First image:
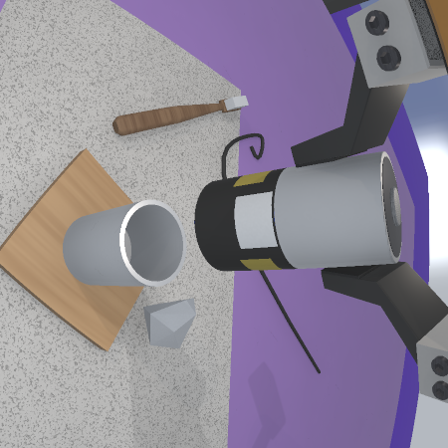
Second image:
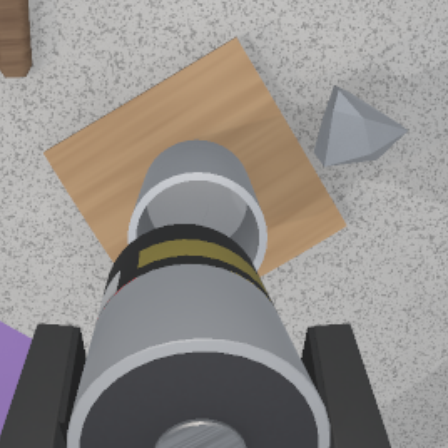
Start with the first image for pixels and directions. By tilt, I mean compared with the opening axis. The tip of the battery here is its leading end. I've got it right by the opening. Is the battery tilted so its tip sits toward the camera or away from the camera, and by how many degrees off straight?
Tip toward the camera, 4°
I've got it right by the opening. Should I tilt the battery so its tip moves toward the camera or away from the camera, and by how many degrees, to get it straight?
Tip away from the camera, 4°
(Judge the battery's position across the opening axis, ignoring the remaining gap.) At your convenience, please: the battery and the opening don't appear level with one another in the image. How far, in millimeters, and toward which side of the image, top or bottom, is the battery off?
Toward the top, 3 mm
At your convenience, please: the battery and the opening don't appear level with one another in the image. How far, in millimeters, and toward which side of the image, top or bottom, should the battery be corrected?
Toward the bottom, 3 mm
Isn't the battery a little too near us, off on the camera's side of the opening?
Yes
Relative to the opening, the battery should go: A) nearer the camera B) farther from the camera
B
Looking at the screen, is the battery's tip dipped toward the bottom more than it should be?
No
